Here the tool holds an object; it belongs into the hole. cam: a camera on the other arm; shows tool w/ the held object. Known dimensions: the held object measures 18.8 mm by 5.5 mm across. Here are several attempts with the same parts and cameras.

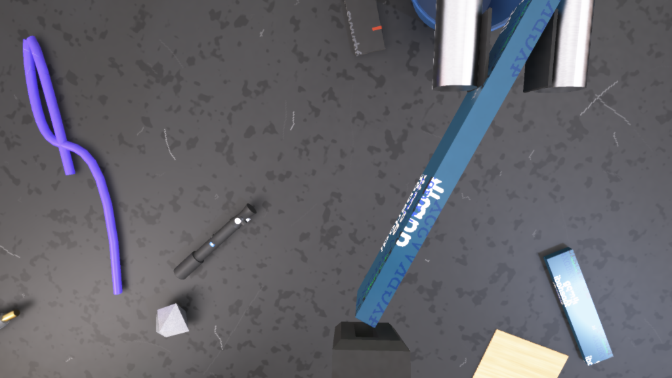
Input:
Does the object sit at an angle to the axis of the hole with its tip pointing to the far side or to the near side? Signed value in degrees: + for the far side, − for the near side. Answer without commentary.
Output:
15
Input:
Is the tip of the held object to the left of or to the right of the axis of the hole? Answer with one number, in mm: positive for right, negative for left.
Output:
-0.1
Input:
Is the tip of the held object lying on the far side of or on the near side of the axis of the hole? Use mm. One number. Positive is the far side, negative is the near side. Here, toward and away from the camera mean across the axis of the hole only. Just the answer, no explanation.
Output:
-2.9
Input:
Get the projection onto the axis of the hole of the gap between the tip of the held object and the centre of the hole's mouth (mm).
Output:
6.1 mm

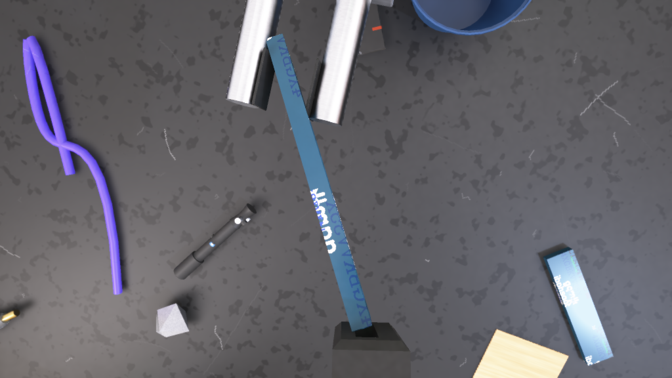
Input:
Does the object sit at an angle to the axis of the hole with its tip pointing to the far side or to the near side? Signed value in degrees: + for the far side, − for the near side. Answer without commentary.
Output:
-1
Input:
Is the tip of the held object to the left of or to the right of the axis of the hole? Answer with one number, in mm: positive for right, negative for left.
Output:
-0.9
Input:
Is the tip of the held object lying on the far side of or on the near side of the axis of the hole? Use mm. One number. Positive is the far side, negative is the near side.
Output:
3.0
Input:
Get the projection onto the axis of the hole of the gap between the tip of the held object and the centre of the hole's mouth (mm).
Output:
1.1 mm
